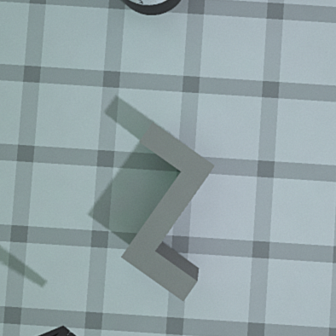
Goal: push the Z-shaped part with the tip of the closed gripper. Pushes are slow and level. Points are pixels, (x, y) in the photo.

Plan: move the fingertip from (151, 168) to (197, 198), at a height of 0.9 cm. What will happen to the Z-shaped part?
It slides, and turns clockwise by about 30° (seen from above).
